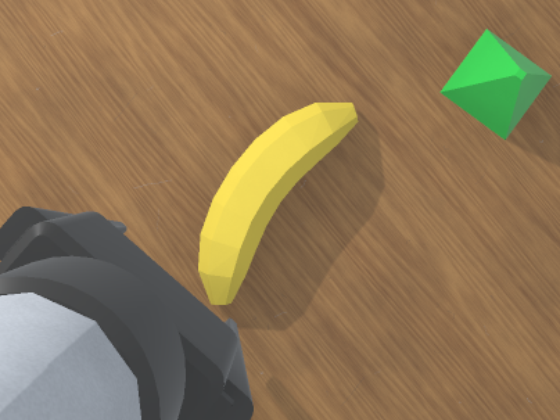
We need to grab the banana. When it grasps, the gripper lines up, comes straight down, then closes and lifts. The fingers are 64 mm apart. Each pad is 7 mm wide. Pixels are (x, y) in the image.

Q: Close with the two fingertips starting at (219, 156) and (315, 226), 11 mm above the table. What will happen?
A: It's held firmly, and lifts cleanly.
